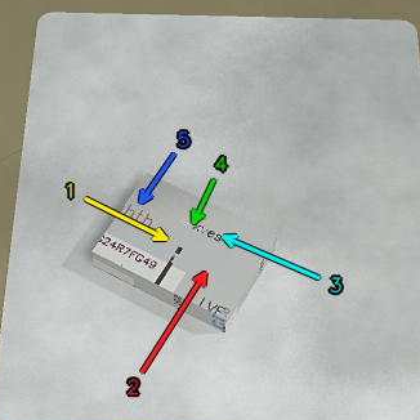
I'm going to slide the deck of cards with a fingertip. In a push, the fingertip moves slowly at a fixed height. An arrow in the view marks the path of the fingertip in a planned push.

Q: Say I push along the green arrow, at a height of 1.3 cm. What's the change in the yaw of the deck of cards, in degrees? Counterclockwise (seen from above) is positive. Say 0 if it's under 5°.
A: 0

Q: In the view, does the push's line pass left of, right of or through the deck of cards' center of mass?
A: Through it

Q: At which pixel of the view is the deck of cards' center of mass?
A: (185, 250)

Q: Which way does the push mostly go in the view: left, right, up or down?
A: down

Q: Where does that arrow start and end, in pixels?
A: From (213, 180) to (193, 222)
